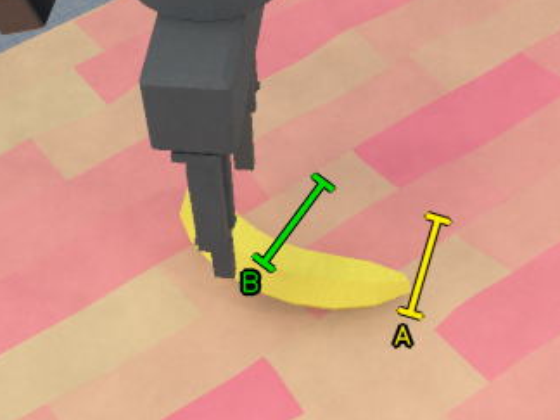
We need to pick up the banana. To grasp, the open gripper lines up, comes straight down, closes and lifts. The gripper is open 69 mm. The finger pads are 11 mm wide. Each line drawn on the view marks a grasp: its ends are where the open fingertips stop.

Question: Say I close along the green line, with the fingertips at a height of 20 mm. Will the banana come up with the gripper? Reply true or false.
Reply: false
